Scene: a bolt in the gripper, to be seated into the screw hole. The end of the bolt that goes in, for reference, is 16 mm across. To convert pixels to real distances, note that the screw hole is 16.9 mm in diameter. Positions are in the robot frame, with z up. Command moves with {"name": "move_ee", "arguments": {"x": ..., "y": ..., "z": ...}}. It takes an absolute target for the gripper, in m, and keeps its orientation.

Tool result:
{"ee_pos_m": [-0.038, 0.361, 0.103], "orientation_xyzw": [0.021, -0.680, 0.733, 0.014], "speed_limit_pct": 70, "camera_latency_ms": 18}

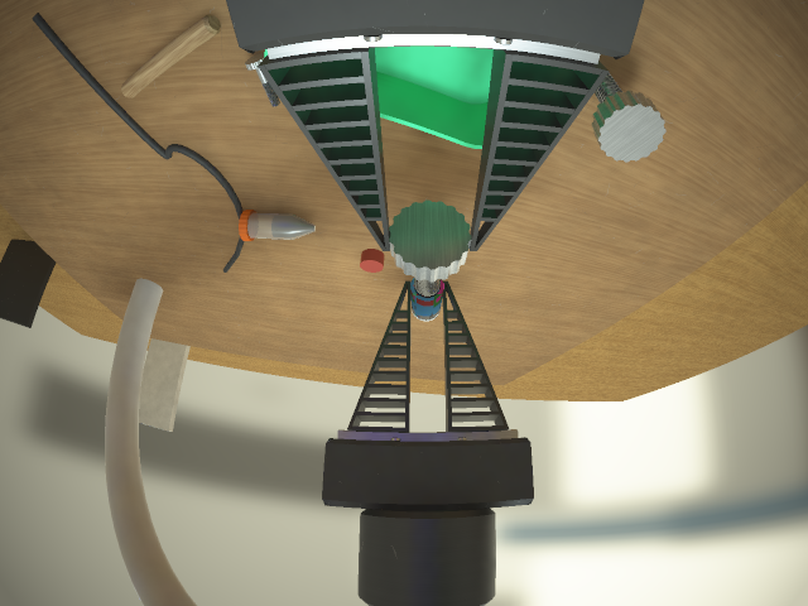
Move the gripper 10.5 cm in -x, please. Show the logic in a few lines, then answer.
Now at [-0.038, 0.361, 0.103]
Move by [-0.105, 0.000, 0.000]
x: -0.038 - 0.105 = -0.143
y: 0.361 + 0.000 = 0.361
z: 0.103 + 0.000 = 0.103
=> {"name": "move_ee", "arguments": {"x": -0.143, "y": 0.361, "z": 0.103}}
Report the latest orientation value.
[0.021, -0.680, 0.733, 0.014]
